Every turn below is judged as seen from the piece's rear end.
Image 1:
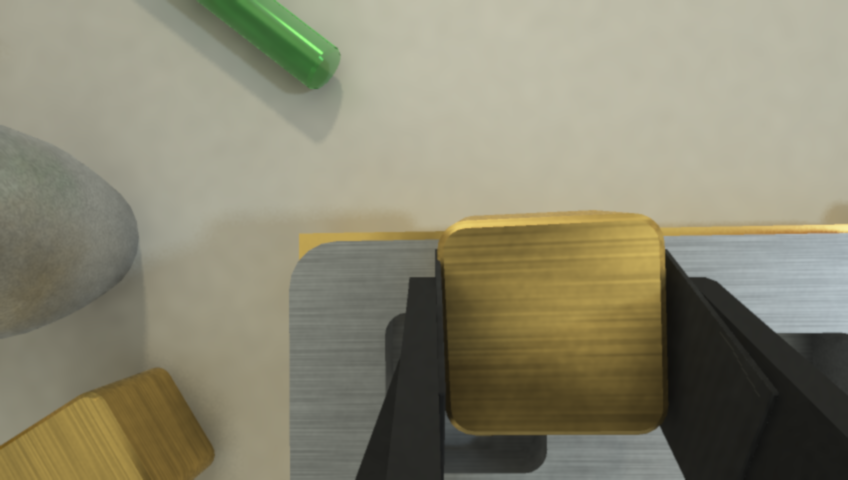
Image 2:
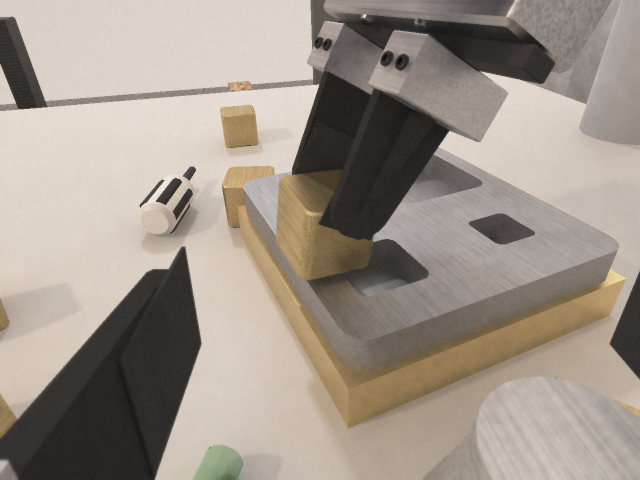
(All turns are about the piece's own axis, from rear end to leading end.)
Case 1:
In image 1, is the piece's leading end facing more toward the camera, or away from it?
away
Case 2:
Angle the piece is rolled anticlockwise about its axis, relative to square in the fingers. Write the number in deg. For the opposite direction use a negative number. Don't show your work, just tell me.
3
